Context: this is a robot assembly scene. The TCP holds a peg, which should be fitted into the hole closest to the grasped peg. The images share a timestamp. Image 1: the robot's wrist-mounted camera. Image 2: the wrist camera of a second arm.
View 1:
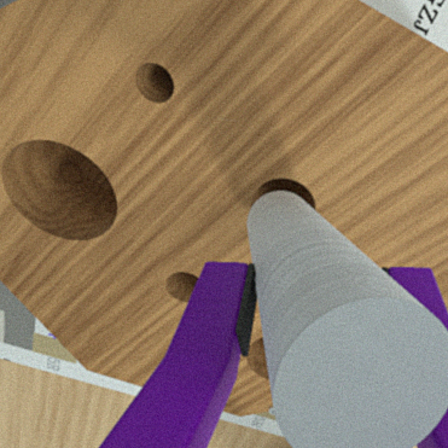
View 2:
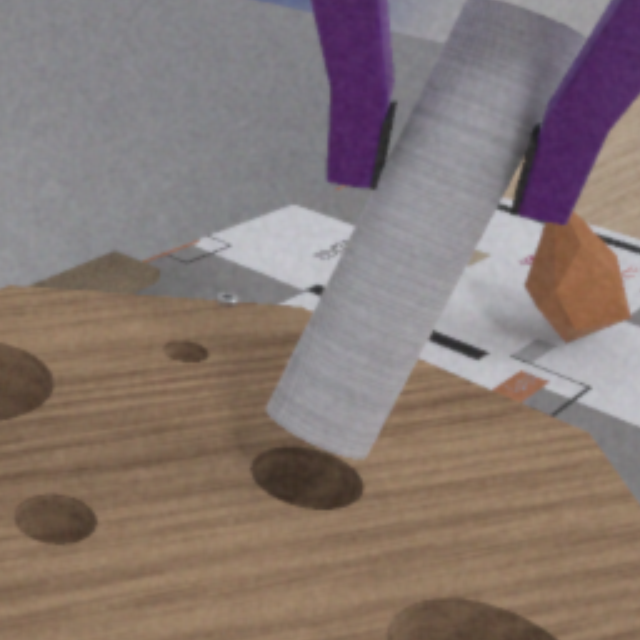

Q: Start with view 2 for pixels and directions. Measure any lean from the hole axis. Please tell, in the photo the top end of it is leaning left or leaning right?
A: right

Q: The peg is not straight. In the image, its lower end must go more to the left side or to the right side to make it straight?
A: right

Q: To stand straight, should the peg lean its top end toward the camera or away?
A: toward

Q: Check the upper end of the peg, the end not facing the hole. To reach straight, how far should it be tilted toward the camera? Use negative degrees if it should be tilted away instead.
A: 16.4°

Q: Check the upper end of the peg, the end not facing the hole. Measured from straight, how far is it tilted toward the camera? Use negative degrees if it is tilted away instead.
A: -16.4°
